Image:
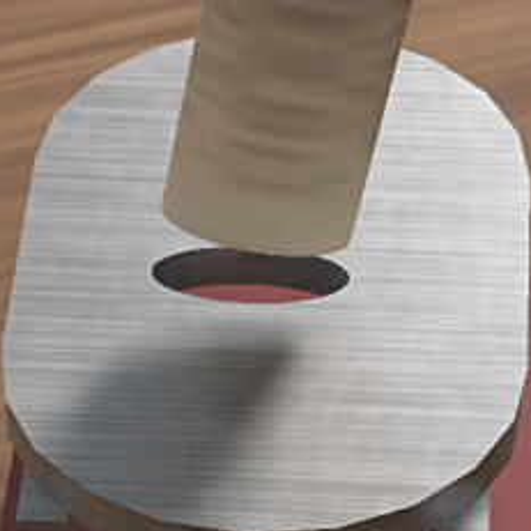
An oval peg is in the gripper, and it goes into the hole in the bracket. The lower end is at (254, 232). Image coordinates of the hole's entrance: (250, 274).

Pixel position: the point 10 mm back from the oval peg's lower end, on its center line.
(282, 109)
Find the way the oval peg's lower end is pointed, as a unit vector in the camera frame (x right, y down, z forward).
[-0.19, 0.62, 0.76]
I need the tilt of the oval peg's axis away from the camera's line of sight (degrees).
47
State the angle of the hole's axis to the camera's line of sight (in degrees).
51
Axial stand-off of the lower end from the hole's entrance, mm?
3.9 mm
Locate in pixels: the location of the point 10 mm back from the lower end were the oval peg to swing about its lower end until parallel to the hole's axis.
(253, 96)
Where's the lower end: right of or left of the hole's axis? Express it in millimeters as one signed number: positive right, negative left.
0.2
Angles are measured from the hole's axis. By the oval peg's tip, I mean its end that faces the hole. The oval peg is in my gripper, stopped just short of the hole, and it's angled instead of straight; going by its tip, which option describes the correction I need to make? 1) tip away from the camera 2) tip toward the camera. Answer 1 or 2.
2
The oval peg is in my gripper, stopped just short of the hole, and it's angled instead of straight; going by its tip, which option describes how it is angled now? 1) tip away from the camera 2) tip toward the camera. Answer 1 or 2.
1
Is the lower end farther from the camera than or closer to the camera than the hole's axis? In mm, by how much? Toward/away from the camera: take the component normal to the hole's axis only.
0.7 mm closer
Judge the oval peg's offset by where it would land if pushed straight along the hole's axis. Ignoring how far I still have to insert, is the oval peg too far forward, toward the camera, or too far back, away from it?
It's too far forward.
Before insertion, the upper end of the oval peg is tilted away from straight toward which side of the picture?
Right
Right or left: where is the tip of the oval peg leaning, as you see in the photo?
left
